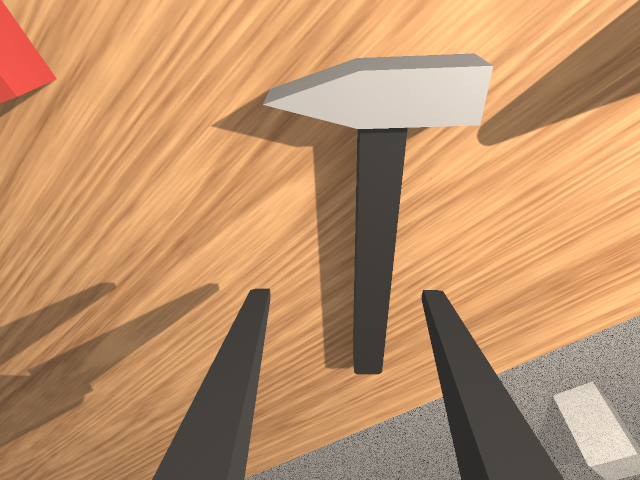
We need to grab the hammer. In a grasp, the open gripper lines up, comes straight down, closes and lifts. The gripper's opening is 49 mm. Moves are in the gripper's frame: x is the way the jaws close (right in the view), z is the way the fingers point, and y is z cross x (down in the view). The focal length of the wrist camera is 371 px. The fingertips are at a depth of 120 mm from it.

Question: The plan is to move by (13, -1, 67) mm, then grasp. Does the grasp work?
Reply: Yes.

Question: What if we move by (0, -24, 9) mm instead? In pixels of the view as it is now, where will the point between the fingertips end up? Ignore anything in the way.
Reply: (347, 217)

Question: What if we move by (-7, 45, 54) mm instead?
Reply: (326, 279)

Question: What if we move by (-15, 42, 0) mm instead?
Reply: (303, 368)

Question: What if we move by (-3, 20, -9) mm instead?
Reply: (335, 353)

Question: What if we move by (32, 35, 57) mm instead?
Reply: (403, 261)

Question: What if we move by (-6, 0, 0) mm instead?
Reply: (327, 291)

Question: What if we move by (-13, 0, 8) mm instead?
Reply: (308, 274)

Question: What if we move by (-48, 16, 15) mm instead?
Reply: (219, 293)
